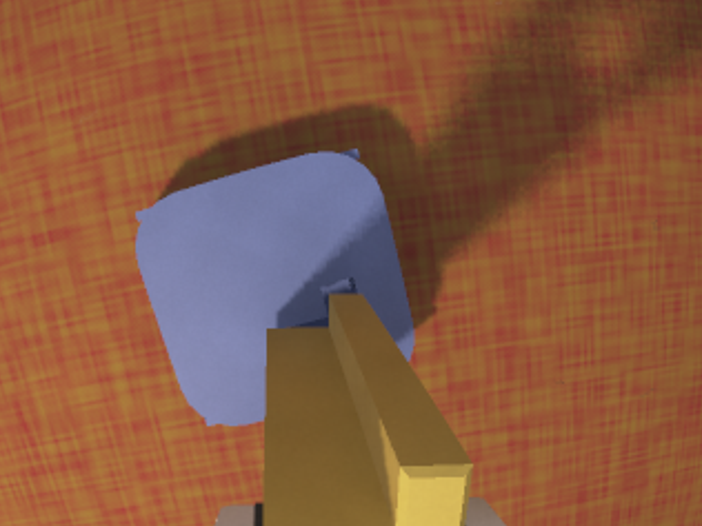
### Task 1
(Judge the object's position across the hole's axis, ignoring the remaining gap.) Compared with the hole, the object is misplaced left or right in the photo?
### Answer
Left
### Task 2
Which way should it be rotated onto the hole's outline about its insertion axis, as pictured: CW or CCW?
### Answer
CCW
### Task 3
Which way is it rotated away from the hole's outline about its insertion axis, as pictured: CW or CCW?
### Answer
CW
